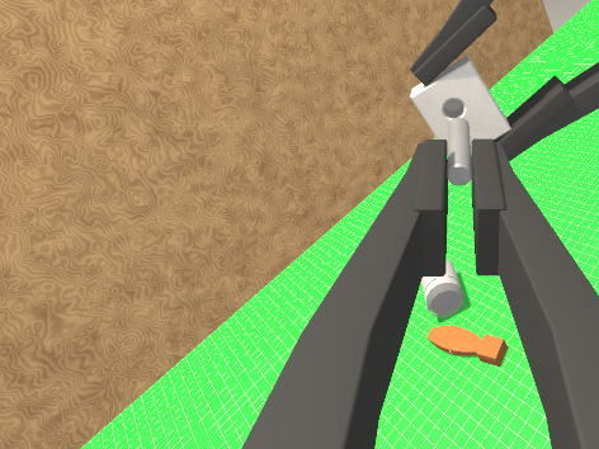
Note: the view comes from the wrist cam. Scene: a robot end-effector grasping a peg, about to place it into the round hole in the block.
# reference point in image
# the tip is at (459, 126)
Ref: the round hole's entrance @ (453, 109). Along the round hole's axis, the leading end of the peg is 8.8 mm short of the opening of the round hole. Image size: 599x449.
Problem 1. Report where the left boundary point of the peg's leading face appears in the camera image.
(450, 126)
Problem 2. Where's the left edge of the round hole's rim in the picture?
(443, 110)
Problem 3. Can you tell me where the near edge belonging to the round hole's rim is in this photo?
(452, 99)
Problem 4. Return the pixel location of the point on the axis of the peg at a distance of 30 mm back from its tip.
(459, 162)
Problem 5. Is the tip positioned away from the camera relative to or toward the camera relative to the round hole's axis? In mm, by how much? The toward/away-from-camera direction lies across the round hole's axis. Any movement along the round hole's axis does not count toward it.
away, 4.6 mm
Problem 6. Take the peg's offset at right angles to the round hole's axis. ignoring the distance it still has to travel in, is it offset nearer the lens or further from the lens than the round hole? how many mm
further from the lens, 4.6 mm
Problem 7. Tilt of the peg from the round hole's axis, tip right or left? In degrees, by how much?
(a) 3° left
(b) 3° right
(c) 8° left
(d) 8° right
b
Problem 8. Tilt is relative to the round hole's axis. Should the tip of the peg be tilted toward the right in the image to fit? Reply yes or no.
no
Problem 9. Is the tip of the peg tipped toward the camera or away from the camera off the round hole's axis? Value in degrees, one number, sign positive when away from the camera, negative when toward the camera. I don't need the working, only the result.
-6
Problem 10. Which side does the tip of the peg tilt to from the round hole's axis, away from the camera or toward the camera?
toward
